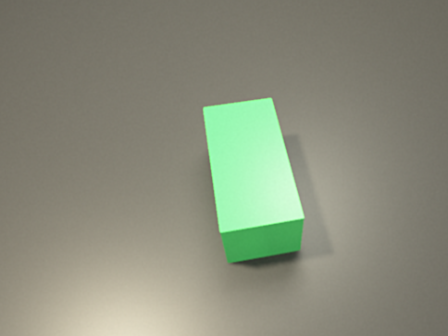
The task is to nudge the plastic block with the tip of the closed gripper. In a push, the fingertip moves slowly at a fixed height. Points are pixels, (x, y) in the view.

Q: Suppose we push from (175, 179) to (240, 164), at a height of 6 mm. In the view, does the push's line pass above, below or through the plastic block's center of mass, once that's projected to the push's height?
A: Above it

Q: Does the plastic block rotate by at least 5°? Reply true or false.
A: true
